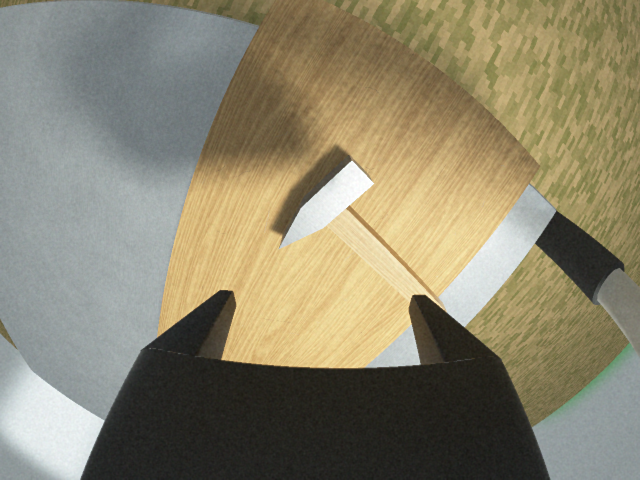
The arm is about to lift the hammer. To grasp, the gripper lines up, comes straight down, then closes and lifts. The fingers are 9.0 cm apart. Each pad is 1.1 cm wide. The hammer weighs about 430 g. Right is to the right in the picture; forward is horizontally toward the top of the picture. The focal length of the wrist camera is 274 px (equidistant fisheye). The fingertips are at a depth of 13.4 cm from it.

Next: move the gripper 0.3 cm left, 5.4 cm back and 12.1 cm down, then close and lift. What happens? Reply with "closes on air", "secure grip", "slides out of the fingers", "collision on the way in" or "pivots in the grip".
collision on the way in

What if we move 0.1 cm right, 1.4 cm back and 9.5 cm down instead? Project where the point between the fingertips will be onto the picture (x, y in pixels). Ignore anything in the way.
(325, 236)

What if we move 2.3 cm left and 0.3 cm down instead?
(276, 296)

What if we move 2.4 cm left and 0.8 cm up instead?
(271, 311)

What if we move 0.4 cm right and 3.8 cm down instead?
(330, 260)
